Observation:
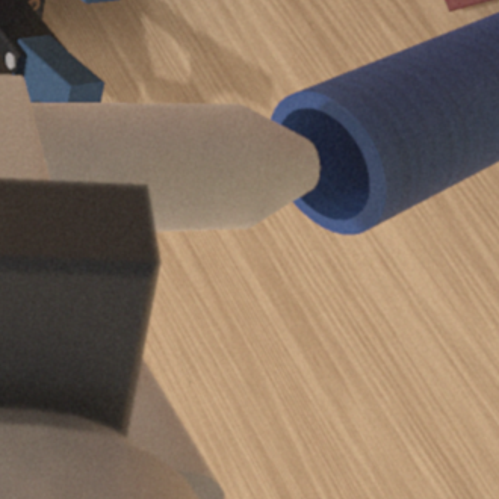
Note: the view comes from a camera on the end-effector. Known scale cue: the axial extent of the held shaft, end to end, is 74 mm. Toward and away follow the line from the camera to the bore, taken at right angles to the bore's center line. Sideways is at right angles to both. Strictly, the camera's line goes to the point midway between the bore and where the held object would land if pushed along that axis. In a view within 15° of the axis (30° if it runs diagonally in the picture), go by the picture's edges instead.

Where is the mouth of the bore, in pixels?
(321, 163)
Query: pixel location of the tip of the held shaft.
(304, 164)
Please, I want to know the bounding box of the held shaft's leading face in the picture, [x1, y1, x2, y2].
[290, 138, 319, 190]
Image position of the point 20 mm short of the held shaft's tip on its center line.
(174, 166)
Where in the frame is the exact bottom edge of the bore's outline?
(350, 218)
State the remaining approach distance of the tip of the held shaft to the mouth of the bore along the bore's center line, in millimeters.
7.3 mm
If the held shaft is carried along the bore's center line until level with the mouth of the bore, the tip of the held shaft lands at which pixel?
(340, 148)
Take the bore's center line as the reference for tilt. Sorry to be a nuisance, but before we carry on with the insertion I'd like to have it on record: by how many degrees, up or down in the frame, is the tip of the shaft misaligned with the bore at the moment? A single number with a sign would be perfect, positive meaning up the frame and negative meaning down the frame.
-20°
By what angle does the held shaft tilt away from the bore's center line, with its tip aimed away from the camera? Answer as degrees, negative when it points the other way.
-6
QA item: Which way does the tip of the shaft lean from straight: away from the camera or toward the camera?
The tip leans 6° toward the camera.
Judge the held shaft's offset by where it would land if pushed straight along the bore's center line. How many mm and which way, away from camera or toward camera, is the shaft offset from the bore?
5.1 mm toward the camera.
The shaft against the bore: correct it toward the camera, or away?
away
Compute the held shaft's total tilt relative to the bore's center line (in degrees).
21°
